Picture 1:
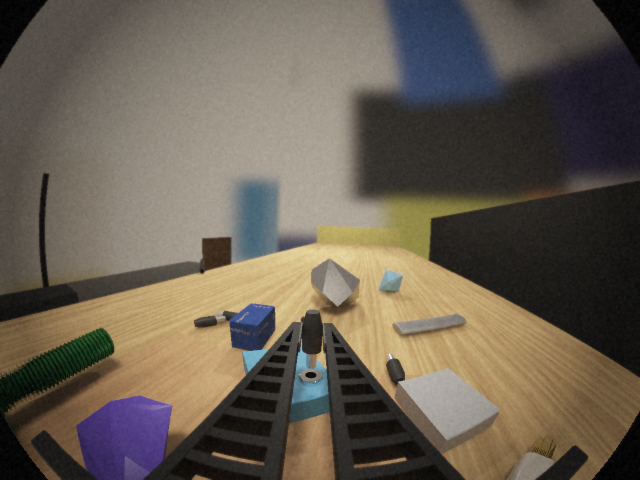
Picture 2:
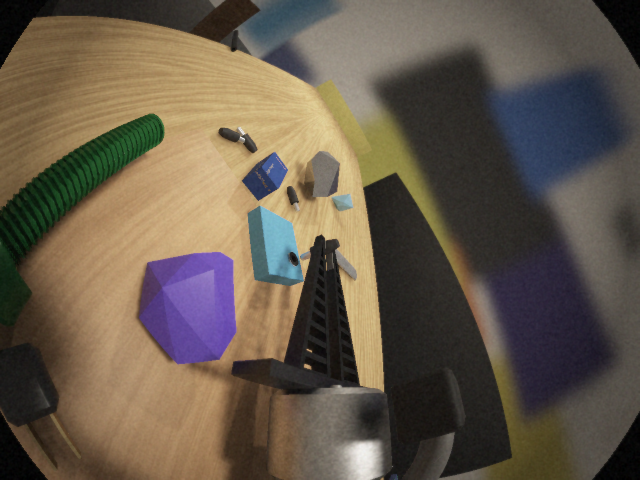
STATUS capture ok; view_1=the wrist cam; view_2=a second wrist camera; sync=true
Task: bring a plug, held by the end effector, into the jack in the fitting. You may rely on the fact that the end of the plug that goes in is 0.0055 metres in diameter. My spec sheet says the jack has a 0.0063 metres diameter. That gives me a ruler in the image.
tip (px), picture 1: [311, 366]
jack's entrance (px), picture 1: [310, 375]
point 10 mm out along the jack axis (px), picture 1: [311, 360]
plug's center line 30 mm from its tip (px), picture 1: [312, 316]
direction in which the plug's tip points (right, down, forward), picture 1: [-0.04, 1.00, 0.05]
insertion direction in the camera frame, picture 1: [-0.04, 1.00, 0.05]
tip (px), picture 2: [301, 257]
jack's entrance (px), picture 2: [293, 258]
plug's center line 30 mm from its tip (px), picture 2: [335, 243]
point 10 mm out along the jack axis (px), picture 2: [304, 254]
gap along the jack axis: 7.7 mm
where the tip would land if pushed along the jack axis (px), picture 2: [293, 261]
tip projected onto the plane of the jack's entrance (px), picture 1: [310, 377]
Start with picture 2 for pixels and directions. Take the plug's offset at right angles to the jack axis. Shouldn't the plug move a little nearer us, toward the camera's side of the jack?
No
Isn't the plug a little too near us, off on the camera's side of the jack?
Yes
